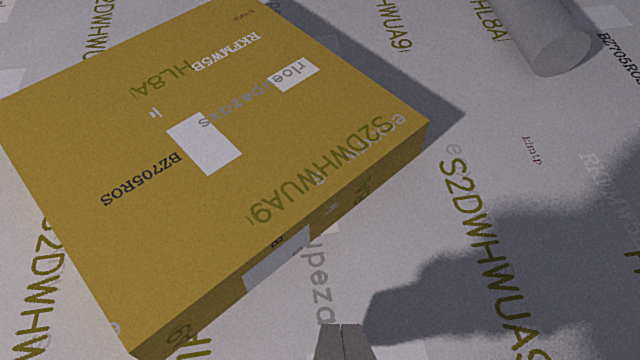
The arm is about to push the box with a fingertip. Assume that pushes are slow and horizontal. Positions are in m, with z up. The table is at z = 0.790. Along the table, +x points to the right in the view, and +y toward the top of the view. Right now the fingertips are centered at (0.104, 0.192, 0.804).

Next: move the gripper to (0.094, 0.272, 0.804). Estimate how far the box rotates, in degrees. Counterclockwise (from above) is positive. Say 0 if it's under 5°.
19
